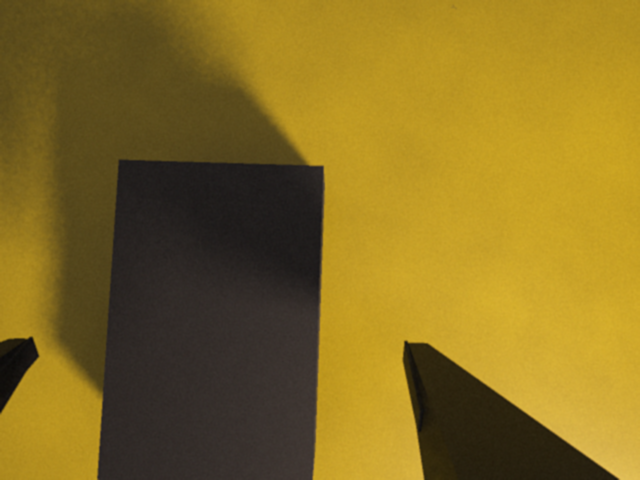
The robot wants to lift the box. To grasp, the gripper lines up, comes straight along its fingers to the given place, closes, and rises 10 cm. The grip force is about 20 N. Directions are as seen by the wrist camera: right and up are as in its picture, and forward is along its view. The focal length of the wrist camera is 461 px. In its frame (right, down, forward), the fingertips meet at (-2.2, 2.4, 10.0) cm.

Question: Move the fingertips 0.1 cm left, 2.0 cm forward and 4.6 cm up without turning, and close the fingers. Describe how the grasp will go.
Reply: It's held firmly, and lifts cleanly.

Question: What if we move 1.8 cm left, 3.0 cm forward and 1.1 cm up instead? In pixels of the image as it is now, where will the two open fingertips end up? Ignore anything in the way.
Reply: (38, 284) and (320, 286)

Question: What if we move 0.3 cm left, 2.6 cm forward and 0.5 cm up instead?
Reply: (84, 307) and (374, 309)
